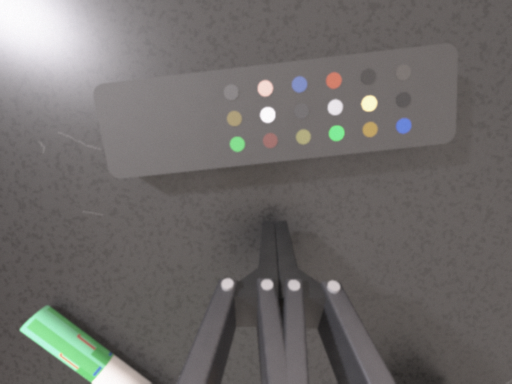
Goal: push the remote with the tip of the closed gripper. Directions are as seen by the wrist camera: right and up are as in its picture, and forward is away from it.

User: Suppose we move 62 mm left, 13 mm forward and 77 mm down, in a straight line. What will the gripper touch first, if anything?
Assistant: Nothing
